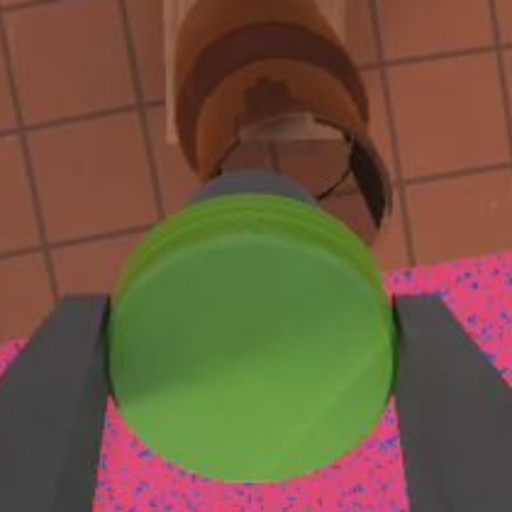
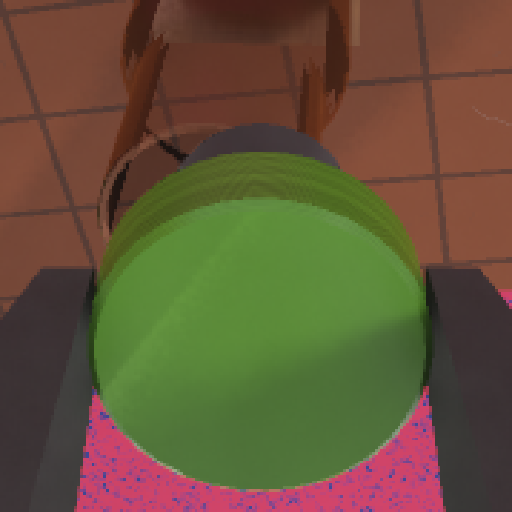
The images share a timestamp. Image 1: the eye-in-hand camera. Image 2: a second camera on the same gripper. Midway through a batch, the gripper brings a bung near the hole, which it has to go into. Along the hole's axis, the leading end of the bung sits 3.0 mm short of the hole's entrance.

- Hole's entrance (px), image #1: (298, 206)
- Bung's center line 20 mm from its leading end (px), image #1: (251, 298)
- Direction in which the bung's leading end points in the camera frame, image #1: [0.00, -0.53, 0.85]
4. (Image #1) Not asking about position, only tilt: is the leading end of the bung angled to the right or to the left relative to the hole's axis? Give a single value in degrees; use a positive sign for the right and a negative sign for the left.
4
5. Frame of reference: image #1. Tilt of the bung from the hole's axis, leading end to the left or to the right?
Right
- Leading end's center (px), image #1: (251, 240)
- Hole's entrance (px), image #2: (206, 221)
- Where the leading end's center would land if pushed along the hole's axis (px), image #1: (250, 233)
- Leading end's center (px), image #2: (260, 206)
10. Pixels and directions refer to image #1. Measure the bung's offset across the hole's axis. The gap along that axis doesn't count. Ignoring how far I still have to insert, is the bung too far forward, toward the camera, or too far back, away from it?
It's too far back.
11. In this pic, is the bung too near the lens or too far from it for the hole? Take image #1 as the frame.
Too far
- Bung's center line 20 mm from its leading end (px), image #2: (260, 275)
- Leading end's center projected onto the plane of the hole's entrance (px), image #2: (261, 195)
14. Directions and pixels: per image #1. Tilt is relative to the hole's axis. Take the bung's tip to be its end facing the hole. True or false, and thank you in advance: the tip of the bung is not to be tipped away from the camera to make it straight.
False
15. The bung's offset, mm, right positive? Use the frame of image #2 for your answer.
7.4 mm
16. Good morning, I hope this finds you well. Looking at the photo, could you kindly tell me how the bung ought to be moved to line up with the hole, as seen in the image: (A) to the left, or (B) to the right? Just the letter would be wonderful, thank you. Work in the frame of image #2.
A
